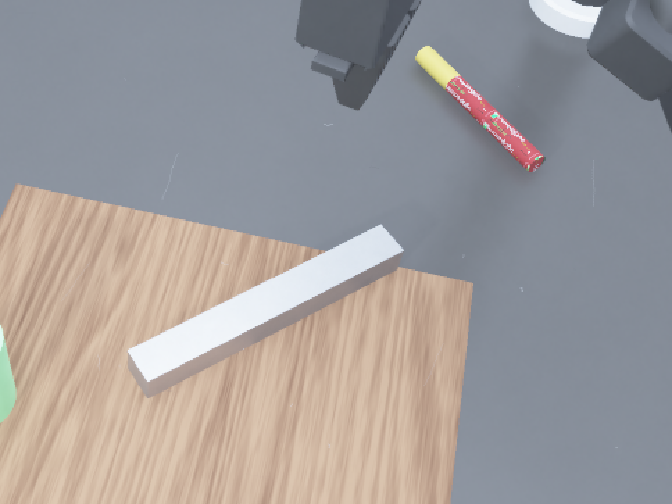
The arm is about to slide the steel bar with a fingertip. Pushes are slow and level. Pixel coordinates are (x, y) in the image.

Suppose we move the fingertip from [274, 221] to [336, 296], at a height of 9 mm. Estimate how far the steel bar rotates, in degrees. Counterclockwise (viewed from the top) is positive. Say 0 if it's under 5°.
-20
